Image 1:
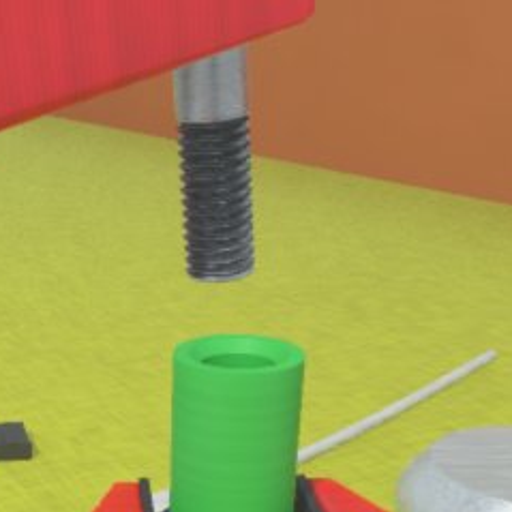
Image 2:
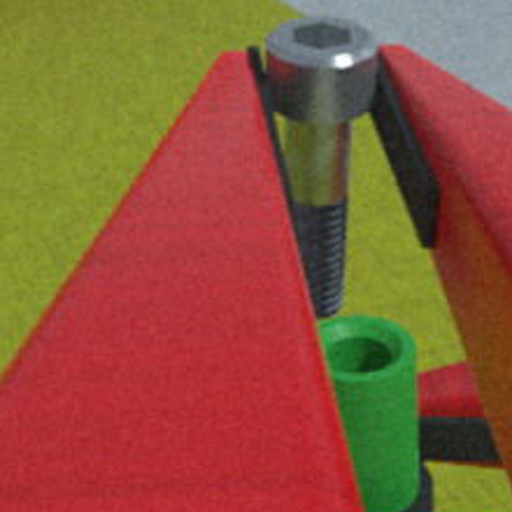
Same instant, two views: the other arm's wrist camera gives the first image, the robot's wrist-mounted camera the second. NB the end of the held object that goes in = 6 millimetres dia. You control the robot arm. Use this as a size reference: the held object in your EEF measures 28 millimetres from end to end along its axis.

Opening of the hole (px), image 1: [238, 352]
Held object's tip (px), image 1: [220, 272]
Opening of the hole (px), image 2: [358, 346]
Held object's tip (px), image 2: [312, 302]
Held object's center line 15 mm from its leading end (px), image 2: [316, 166]
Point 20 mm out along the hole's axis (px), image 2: [350, 158]
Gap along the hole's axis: 5.8 mm
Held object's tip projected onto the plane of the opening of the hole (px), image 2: [315, 354]
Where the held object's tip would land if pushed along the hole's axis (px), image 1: [217, 338]

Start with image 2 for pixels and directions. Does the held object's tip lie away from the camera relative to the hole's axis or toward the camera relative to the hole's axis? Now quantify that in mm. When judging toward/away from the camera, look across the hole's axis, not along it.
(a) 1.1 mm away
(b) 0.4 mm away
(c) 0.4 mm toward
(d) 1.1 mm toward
d

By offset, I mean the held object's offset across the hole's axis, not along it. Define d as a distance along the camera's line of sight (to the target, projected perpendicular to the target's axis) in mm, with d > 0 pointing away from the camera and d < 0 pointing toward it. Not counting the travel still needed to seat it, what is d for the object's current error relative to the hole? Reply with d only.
-1.1

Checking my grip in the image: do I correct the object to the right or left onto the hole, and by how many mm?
Right, 4.1 mm

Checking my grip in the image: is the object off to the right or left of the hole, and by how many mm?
Left, 4.1 mm

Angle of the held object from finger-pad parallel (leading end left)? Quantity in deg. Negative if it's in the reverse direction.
0

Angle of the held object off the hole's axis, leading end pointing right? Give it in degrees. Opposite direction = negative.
-4

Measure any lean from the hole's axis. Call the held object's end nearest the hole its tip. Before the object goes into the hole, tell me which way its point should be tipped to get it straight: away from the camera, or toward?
Toward

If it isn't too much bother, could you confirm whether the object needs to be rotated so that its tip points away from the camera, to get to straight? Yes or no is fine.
No

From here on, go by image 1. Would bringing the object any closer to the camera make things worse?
No

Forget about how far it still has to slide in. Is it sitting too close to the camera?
No
